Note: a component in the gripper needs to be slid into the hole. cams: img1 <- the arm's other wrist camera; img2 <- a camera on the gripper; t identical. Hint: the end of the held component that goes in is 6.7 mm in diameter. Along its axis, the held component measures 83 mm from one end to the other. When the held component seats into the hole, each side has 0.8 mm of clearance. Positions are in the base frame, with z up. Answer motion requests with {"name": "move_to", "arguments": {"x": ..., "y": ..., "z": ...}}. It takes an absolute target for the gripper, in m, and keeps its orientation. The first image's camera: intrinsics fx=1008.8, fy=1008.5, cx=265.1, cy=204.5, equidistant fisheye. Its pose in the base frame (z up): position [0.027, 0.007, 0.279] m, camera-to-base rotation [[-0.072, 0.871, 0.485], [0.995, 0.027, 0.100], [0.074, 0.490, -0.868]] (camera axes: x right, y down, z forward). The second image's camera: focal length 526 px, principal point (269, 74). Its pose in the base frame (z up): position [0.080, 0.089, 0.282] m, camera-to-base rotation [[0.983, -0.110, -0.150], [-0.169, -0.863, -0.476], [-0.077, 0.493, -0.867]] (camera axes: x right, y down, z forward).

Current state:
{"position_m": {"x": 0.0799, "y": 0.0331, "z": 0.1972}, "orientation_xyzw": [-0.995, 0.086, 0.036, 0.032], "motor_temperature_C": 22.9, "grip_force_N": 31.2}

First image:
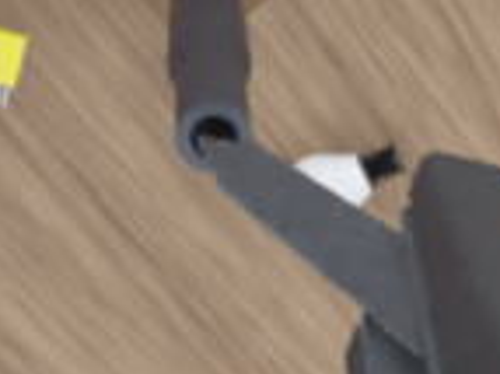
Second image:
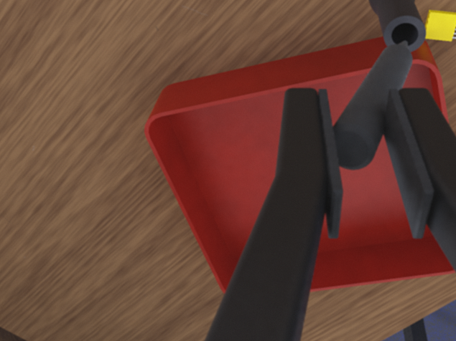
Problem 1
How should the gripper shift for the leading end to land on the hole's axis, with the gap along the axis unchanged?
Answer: {"name": "move_to", "arguments": {"x": 0.0801, "y": 0.0351, "z": 0.1972}}
